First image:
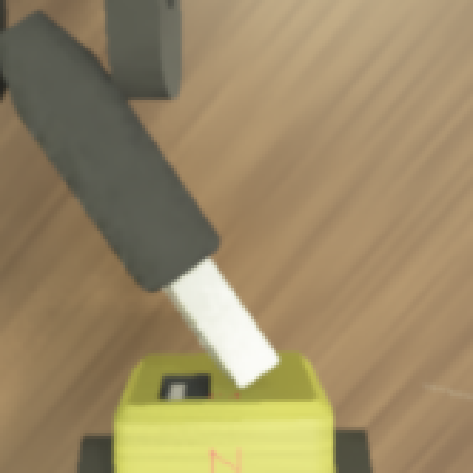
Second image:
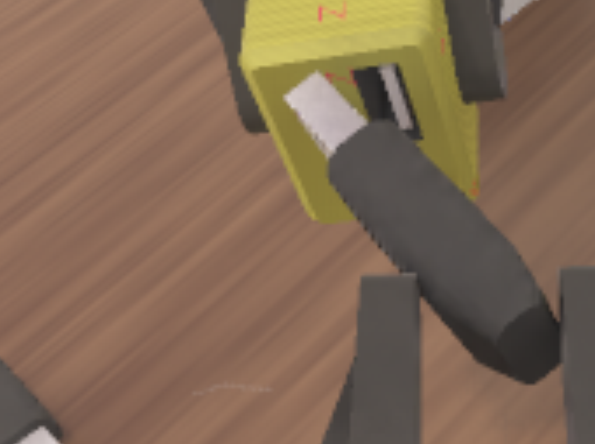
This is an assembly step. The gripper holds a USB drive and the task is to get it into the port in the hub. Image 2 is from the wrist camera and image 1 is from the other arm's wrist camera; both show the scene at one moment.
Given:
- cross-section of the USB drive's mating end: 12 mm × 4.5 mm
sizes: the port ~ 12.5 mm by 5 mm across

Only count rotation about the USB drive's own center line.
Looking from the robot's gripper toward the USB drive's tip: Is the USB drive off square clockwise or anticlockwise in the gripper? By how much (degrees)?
Anticlockwise, 21.7°
